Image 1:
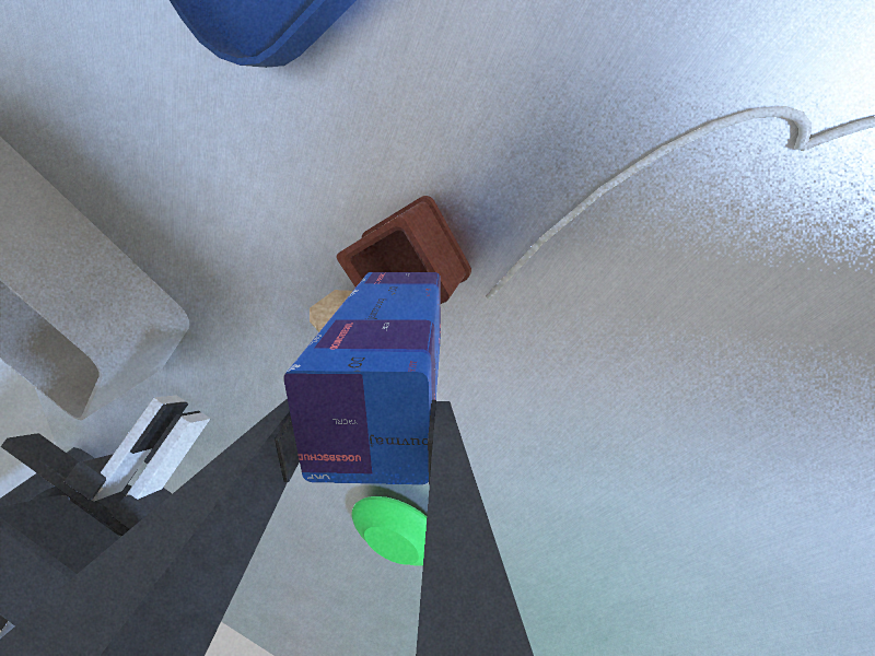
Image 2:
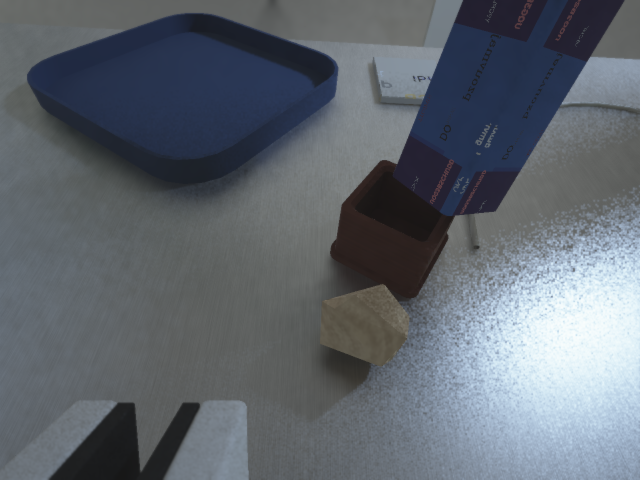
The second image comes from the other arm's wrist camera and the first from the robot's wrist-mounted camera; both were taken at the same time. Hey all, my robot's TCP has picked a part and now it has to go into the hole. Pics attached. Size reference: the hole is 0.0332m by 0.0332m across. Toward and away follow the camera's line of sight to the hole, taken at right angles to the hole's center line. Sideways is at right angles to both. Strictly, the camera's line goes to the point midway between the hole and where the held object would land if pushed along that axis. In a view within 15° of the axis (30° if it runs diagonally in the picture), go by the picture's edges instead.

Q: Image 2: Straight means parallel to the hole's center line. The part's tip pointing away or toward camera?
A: toward

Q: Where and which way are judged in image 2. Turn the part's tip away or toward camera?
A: away

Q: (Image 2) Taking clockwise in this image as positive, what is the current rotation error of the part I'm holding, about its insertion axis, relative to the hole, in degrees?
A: +30°

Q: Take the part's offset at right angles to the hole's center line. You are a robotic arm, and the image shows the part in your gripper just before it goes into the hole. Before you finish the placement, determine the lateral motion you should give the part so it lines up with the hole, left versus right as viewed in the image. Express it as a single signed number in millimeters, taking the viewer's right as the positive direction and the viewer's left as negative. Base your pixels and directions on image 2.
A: -14 mm

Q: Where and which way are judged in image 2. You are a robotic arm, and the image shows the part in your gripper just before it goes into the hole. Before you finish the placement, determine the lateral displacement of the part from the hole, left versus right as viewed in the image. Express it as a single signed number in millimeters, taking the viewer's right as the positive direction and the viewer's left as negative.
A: +14 mm

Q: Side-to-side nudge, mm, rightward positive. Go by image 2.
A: -14 mm

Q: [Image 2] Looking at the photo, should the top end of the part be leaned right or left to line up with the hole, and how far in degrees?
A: Left, 4°

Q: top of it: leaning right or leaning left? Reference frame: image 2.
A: right

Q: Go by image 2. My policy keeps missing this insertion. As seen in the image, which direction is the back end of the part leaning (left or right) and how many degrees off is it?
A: Right, 4 degrees
